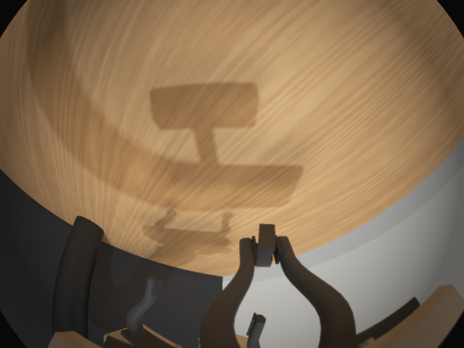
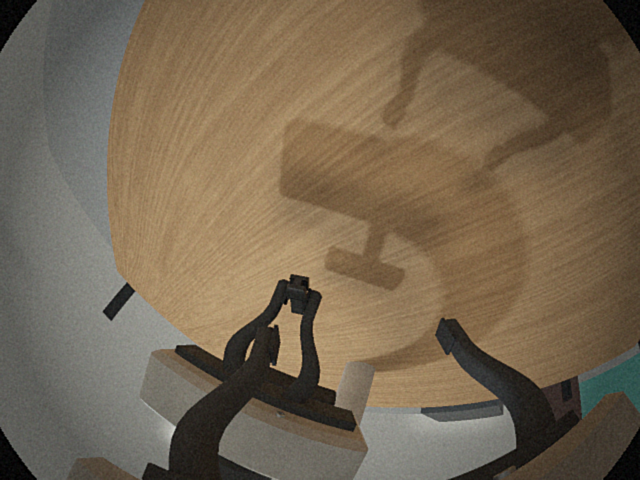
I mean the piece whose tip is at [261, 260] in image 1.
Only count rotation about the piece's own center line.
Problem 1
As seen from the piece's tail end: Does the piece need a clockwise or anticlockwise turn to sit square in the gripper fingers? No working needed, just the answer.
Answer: anticlockwise
